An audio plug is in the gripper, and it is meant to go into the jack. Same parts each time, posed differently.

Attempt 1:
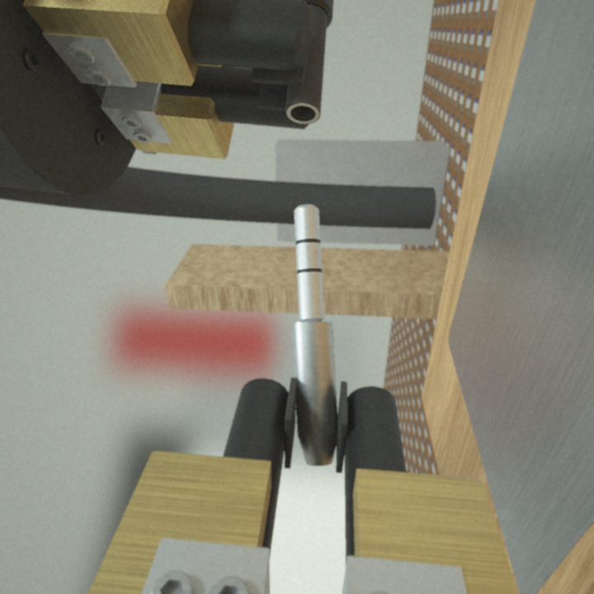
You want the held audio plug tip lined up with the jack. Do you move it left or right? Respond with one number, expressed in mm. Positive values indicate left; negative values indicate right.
2.8
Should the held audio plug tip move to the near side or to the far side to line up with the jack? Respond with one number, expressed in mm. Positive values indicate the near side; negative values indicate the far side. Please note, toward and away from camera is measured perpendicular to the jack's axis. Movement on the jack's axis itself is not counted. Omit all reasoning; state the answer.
-0.2
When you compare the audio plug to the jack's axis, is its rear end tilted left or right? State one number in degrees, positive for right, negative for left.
7
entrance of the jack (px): (303, 113)
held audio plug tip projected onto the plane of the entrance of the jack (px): (313, 114)
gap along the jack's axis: 27.3 mm

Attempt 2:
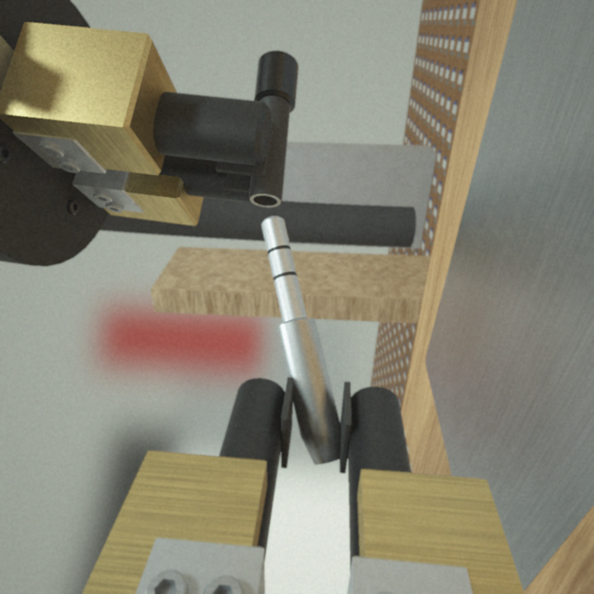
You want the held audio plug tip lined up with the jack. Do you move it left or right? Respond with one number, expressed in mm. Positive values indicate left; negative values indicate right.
2.4
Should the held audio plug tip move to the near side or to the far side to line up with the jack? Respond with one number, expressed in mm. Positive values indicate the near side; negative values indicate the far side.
-4.0
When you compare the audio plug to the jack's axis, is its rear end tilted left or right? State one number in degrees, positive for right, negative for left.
17
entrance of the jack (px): (265, 200)
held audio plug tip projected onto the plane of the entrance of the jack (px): (274, 195)
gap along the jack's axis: 7.2 mm

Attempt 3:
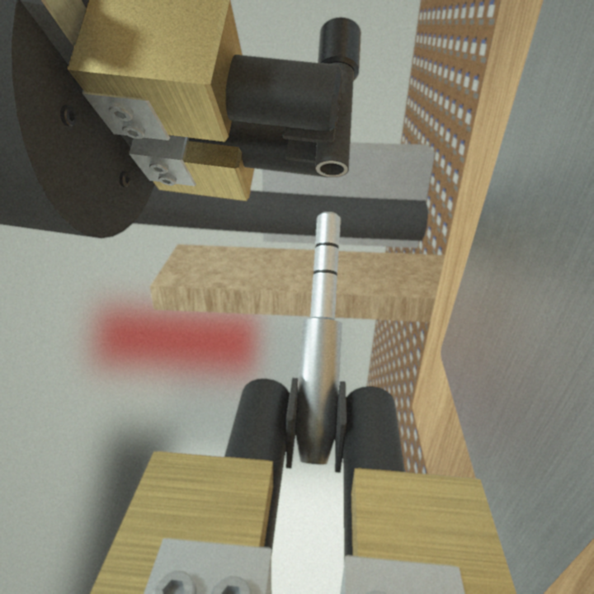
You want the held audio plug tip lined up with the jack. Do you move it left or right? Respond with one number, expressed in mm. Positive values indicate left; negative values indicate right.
0.0
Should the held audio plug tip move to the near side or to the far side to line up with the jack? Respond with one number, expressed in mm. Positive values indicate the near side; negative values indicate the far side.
0.0
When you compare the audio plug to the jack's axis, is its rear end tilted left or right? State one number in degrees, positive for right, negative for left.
0
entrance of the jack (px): (331, 169)
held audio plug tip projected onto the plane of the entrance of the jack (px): (331, 169)
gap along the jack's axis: 13.9 mm

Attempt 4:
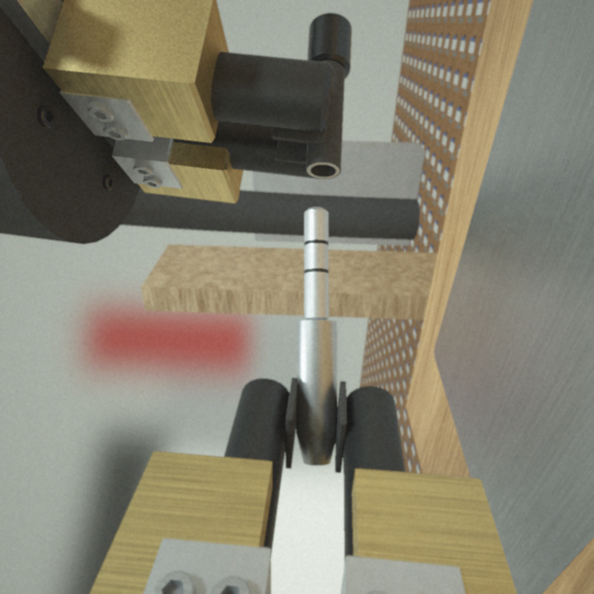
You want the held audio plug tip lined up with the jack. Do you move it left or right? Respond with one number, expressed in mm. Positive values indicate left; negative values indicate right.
-1.3
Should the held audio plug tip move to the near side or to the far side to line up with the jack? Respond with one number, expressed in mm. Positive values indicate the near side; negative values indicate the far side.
-0.2
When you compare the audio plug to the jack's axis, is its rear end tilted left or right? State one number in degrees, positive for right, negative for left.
3
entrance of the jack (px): (323, 170)
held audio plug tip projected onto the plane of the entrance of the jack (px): (318, 170)
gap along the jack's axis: 11.6 mm

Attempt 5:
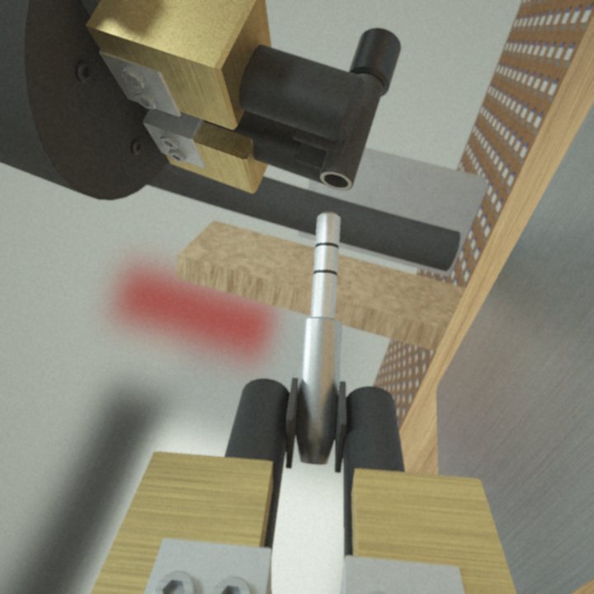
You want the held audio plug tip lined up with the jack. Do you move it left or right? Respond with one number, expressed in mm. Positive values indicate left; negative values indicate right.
1.1
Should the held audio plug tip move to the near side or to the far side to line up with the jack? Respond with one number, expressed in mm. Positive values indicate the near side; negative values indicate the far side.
3.3
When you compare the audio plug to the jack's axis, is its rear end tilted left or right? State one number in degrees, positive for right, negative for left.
13
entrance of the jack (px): (335, 181)
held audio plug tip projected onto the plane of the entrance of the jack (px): (337, 187)
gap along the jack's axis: 8.7 mm

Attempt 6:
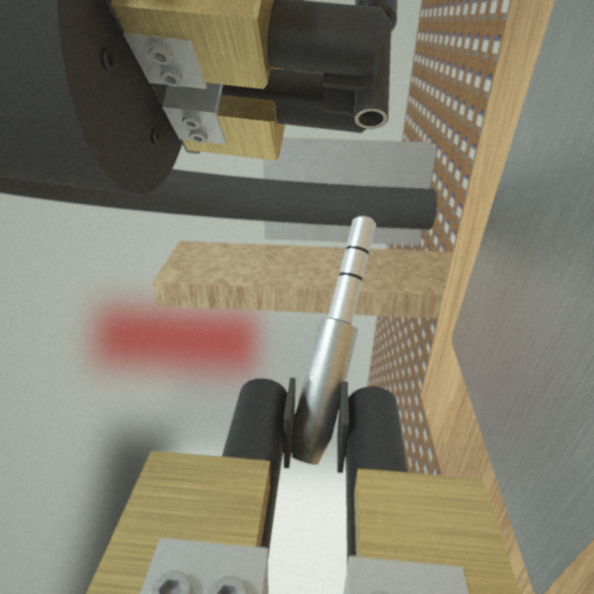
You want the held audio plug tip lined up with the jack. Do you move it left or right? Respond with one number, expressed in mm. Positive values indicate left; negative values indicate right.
-0.4
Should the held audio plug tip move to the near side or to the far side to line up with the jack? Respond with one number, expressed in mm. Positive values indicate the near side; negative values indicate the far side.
3.9
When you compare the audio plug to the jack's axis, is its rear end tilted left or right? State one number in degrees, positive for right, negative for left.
-11
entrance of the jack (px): (370, 118)
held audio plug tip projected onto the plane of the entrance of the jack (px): (369, 127)
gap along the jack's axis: 28.4 mm

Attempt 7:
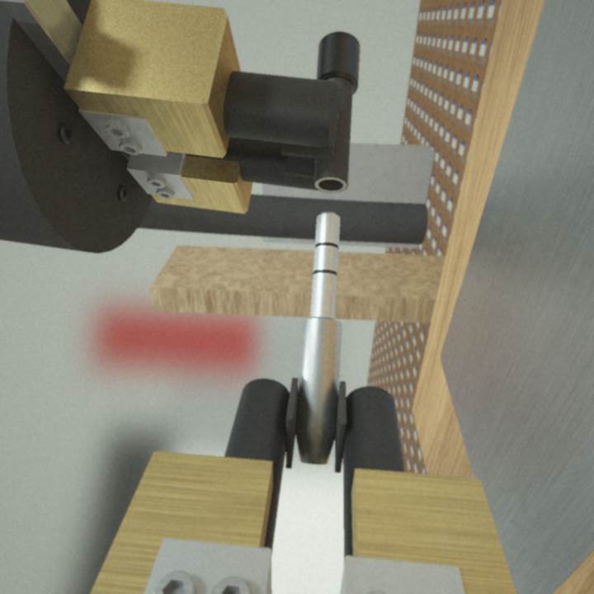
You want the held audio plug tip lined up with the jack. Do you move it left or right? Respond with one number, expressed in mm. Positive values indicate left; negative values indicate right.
-0.1
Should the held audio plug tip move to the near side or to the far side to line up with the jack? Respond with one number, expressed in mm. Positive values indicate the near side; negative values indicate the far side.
-0.1
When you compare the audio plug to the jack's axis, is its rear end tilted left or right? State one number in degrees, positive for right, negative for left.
0
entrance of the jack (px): (330, 185)
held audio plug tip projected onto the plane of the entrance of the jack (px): (330, 184)
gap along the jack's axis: 9.1 mm

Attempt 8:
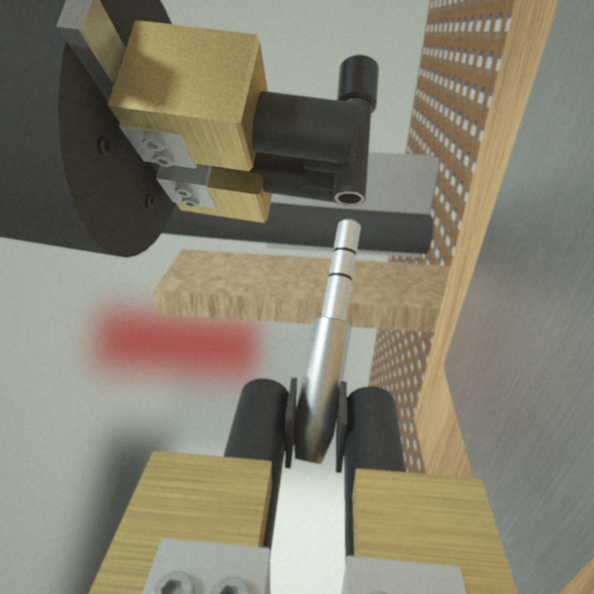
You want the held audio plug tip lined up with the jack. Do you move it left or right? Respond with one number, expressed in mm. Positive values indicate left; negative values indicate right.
0.7
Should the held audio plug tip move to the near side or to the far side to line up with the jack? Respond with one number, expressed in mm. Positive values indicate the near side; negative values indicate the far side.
-4.2
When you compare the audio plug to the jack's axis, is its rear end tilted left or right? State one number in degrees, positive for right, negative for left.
-5
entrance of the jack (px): (349, 198)
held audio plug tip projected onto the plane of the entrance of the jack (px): (352, 192)
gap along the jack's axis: 9.6 mm
